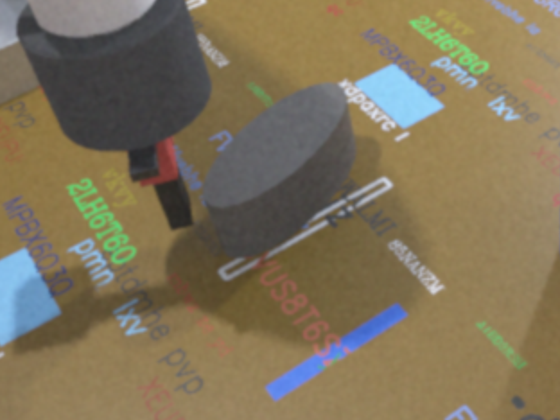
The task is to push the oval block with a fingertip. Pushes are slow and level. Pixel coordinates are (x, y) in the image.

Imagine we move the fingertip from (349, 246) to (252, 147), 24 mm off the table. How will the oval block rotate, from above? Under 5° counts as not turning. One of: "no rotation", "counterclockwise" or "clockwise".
clockwise
